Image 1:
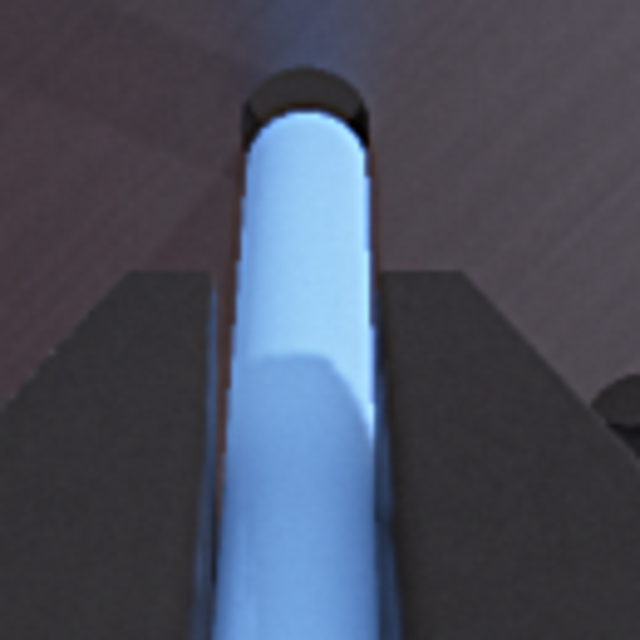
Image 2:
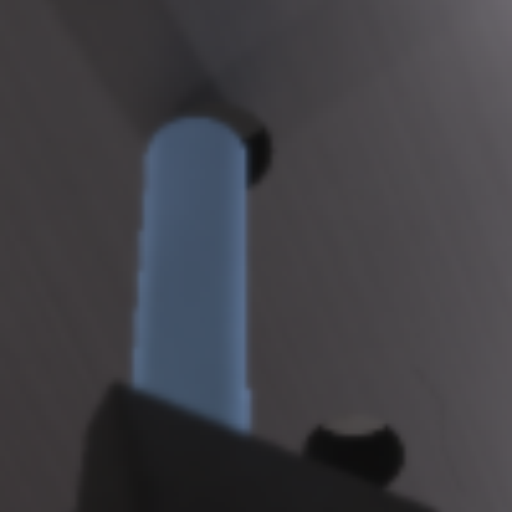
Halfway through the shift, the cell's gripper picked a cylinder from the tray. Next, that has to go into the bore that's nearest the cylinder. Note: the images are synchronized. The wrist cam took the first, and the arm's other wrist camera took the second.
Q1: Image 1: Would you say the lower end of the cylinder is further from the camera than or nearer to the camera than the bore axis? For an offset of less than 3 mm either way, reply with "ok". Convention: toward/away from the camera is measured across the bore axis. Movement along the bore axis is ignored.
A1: ok
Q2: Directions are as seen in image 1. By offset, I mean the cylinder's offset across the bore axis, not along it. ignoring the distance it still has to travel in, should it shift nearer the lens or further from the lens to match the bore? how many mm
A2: nearer the lens, 1.3 mm
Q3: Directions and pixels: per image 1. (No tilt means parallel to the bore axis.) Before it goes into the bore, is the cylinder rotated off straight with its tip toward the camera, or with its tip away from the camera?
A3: It's rotated with its tip away from the camera.
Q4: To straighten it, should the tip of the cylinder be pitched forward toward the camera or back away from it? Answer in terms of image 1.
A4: The tip should be pitched forward toward the camera.
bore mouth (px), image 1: [305, 128]
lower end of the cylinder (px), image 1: [306, 168]
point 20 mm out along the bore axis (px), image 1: [306, 310]
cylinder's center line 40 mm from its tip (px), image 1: [296, 599]
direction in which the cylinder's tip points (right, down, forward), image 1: [0.01, -0.21, 0.98]
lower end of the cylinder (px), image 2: [196, 160]
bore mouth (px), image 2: [217, 150]
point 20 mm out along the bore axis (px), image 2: [203, 340]
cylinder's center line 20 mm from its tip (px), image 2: [190, 355]
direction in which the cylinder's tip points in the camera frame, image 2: [0.03, -0.52, 0.86]
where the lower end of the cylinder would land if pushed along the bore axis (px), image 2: [198, 142]
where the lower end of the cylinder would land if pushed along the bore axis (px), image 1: [306, 151]
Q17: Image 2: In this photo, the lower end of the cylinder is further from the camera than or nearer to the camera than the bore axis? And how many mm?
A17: nearer, 0.4 mm
